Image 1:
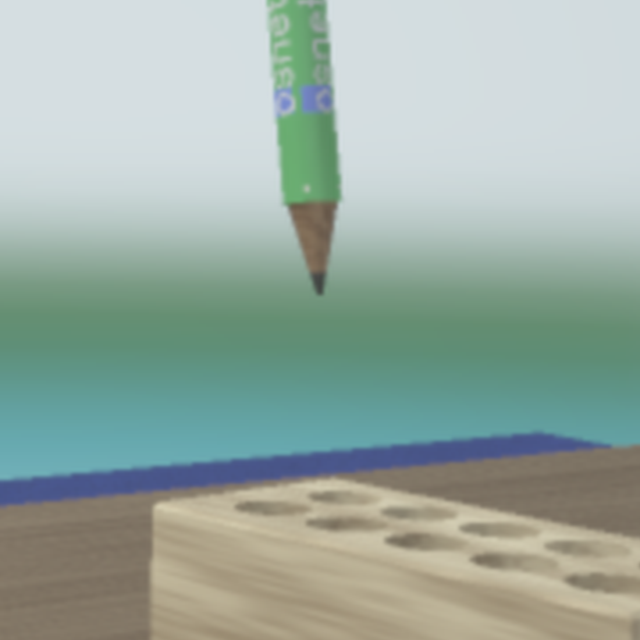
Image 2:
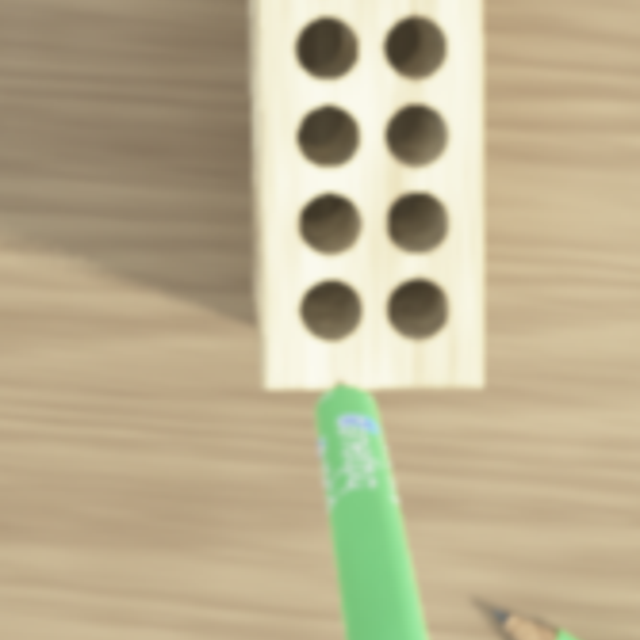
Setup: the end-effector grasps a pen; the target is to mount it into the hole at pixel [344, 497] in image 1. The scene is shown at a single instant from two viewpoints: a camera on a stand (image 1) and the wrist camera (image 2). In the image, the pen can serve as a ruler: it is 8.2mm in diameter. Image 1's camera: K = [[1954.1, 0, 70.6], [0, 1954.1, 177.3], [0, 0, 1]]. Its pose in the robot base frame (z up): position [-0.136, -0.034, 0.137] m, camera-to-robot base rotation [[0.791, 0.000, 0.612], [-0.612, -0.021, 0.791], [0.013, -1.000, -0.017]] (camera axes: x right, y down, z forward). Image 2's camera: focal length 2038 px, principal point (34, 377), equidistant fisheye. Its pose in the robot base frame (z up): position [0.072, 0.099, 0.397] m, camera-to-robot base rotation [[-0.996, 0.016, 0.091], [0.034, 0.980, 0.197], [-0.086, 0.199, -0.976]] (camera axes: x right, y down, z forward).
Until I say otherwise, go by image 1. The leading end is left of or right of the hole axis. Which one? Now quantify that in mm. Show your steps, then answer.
Leading end at (319, 295), hole at (344, 497)
Gap along the axis ≈ 27.0 mm
Pushed straight in, it lands at (316, 491)
Its miss has a component of 27.8 px left
Scale that way ≈ 7.41 px/mm
Offset = 27.8 / 7.41 = 3.8 mm
So: Left, 3.8 mm
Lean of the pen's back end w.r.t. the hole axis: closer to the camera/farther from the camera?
Farther
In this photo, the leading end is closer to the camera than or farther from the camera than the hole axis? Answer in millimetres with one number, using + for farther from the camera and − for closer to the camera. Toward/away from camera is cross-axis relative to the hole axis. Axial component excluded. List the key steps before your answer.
Leading end at (319, 295), hole at (344, 497)
Gap along the axis ≈ 27.0 mm
Pushed straight in, it lands at (316, 491)
Its miss has a component of 5.4 px farther from the camera
Scale that way ≈ 1.29 px/mm
Offset = 5.4 / 1.29 = 4.2 mm
So: 4.2
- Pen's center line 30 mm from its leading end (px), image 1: (302, 78)
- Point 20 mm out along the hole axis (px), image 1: (346, 349)
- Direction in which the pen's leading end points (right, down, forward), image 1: [0.07, 0.99, -0.09]
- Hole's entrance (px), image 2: (330, 310)
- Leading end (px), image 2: (339, 382)
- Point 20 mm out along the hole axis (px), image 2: (338, 333)
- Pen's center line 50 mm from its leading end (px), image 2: (365, 521)
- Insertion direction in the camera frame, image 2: [0.09, -0.20, 0.98]
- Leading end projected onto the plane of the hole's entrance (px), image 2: (329, 346)
